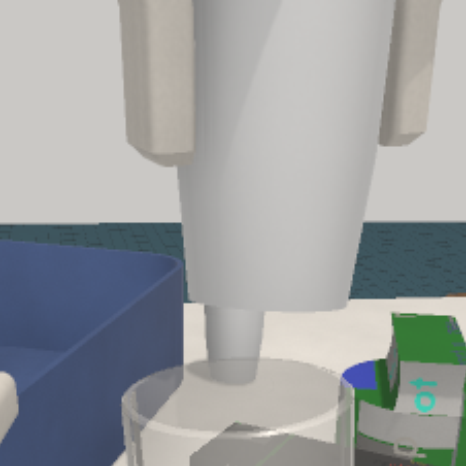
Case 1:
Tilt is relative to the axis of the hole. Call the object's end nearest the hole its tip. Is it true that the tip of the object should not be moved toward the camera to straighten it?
Yes

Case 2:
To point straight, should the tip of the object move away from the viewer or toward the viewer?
away

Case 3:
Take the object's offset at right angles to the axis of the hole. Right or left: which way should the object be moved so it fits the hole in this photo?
left

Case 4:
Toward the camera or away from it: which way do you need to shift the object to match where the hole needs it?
Toward

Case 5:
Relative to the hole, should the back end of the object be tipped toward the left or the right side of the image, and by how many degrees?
Toward the left side, 5 degrees

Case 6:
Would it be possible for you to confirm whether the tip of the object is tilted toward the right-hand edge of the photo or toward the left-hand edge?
It is tilted toward the left-hand edge.
